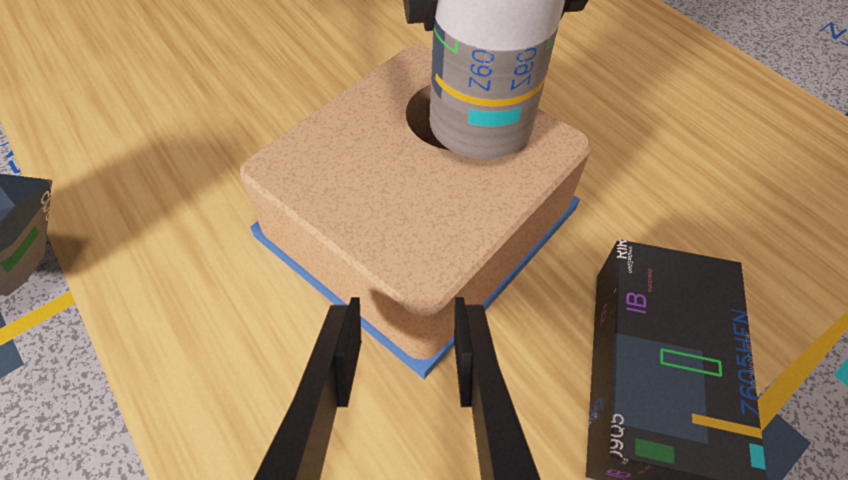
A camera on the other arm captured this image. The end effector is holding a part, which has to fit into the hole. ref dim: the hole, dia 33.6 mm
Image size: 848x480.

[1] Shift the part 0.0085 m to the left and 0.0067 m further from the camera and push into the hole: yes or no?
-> Yes. It's already straight, so go ahead.

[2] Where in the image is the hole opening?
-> [455, 113]

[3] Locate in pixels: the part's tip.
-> [481, 121]

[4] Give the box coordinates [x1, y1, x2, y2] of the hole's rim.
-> [405, 80, 506, 150]

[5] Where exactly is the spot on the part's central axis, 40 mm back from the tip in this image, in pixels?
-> [497, 7]

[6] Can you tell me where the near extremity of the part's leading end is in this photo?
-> [477, 159]

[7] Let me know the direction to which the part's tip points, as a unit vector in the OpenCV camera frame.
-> [-0.02, 0.56, 0.83]

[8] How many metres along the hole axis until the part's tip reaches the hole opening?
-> 0.0041 m

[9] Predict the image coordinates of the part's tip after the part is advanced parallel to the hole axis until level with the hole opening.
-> [479, 130]
